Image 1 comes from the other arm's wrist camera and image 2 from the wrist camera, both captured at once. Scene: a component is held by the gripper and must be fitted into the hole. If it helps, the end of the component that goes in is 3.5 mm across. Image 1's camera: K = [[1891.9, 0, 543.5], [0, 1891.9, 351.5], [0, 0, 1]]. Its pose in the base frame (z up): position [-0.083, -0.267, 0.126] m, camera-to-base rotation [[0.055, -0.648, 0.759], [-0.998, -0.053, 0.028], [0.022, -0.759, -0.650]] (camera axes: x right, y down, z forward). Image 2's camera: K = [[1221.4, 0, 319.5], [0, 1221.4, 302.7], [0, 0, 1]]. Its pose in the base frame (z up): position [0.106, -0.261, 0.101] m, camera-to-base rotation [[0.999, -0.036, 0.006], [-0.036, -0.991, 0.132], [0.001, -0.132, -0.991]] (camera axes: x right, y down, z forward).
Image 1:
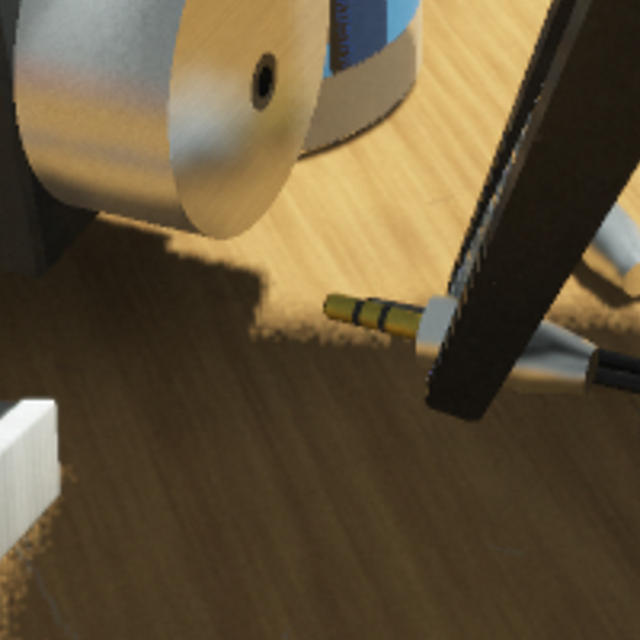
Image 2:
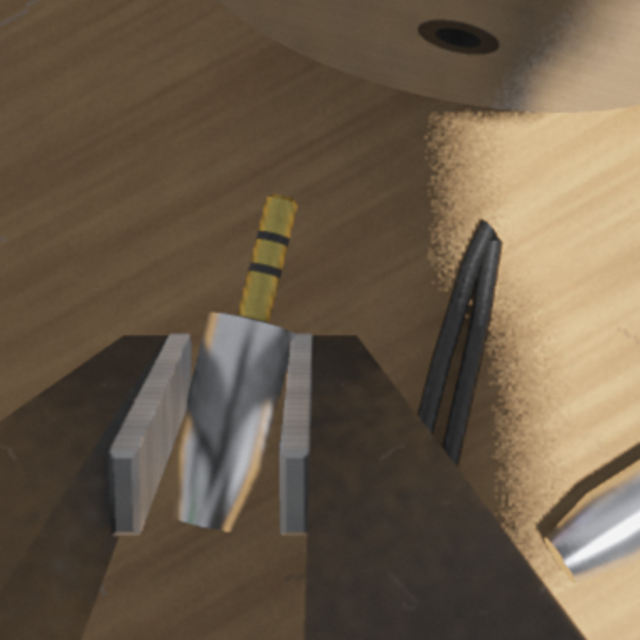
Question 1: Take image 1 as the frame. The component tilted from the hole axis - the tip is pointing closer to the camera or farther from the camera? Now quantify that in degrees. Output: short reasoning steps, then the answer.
Tip at [326, 304]
30 mm back along its center line: [549, 359]
If it were straight, that would be at [549, 358]
The difference has a component of 0.8 px farther from the camera
At about 1.91 px/mm, that's 0.8 / 1.91 = 0.4 mm
Its back end leans asin(0.4 / 30) = 1° that way, so its tip points closer to the camera
Answer: Closer, 1°
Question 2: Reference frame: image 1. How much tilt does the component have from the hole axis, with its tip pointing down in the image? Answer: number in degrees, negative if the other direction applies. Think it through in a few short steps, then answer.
Tip at [326, 304]
30 mm back along its center line: [549, 359]
If it were straight, that would be at [549, 358]
The difference has a component of 1.7 px down in the image
At about 8.06 px/mm, that's 1.7 / 8.06 = 0.2 mm
Its back end leans asin(0.2 / 30) = 0° that way
Answer: 0
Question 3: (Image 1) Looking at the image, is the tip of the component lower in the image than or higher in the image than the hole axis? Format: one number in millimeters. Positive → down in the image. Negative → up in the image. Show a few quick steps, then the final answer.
Tip at [326, 304], hole at [264, 81]
Gap along the axis ≈ 13.4 mm
Pushed straight in, it lands at [231, 281]
Its miss has a component of 201.9 px down in the image
Scale that way ≈ 7.83 px/mm
Offset = 201.9 / 7.83 = 25.8 mm
Answer: 25.8
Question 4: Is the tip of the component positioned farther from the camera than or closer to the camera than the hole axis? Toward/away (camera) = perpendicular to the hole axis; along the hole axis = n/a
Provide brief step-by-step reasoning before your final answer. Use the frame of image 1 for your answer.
Image 1: tip at [326, 304], hole at [264, 81]
Image 2: tip at [283, 197], hole at [458, 37]
Let g be the gap along the axis, d the offset away from image 1's camera, and s the offset downward in image 1
s ≈ 25.8 mm
In image 1 it looks 13.0 mm out along the axis: 0.92 g + 0.4 d - 0.02 s = 13.0
In image 2 it looks -14.3 mm across the axis (right is positive): 0.76 d - 0.65 s = -14.3
Solving: g = 13.3 mm, d = 3.2 mm
Answer: Farther
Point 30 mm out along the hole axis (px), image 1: [486, 129]
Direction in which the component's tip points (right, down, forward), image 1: [-0.95, -0.23, 0.22]
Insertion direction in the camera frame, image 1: [-0.95, -0.23, 0.23]
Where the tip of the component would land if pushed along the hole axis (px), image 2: [312, 79]
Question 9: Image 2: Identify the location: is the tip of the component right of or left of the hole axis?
Left
